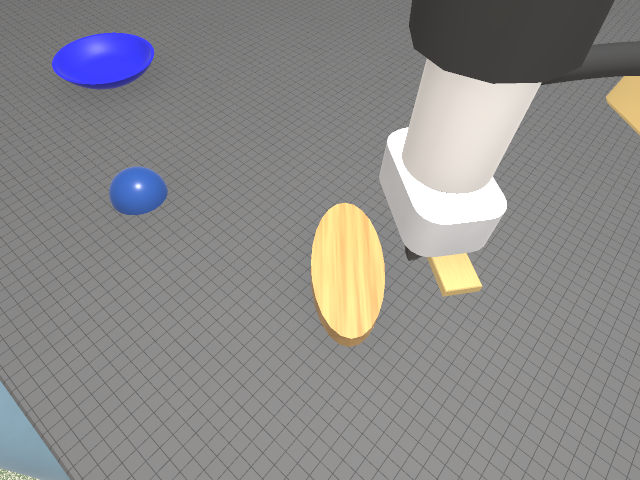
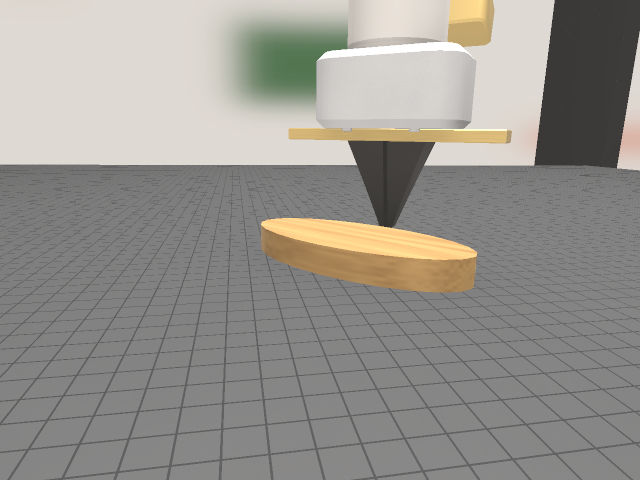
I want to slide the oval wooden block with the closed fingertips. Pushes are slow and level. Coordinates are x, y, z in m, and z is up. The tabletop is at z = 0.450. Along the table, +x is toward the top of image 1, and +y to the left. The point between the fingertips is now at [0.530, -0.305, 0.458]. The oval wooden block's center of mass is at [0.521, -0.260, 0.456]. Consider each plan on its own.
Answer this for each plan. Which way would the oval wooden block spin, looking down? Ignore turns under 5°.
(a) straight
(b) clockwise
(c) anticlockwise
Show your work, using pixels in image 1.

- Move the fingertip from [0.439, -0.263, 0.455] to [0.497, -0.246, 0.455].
Center of mass: [346, 267]
Path: [356, 390] to [326, 299]
Looking along the push, its line passes 0.020 m left of the center of mass.
Pushing on the left turns it clockwise.
Answer: b

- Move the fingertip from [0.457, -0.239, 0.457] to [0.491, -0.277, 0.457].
Center of mass: [346, 267]
Path: [315, 357] to [375, 306]
Looking along the push, its line passes 0.034 m right of the center of mass.
Pushing on the right turns it counterclockwise.
Answer: c

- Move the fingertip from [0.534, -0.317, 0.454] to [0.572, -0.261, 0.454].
Center of mass: [346, 267]
Path: [424, 255] to [345, 213]
Looking along the push, its line passes 0.043 m right of the center of mass.
Pushing on the right turns it counterclockwise.
Answer: c
